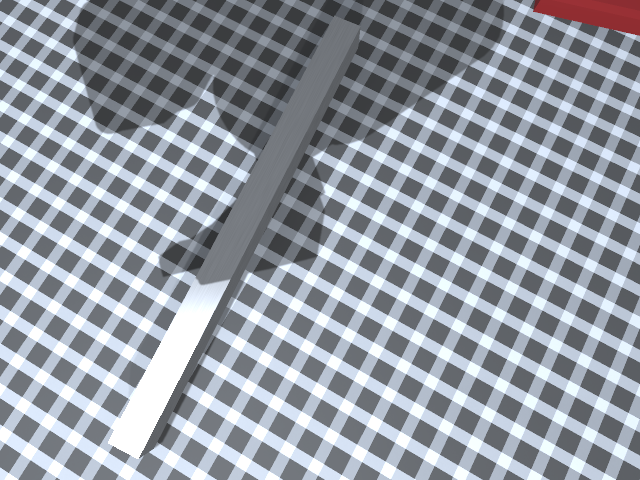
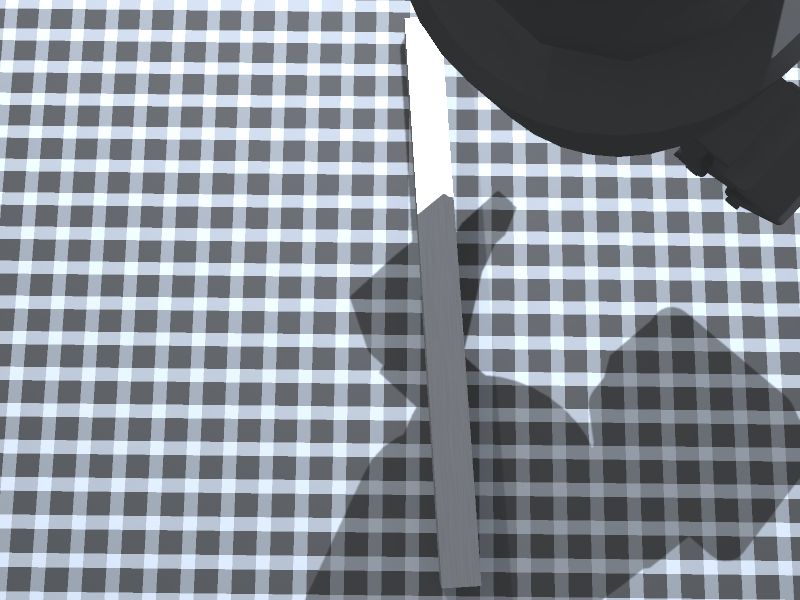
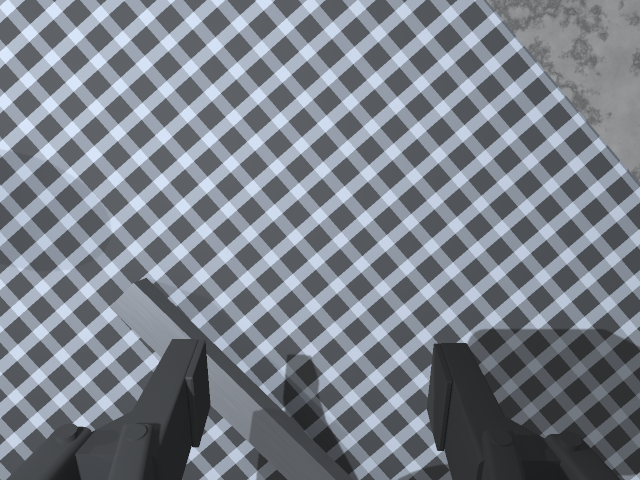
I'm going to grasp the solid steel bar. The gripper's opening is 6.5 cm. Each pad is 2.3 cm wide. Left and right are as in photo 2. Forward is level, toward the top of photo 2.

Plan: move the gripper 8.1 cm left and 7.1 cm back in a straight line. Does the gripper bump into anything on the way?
No.
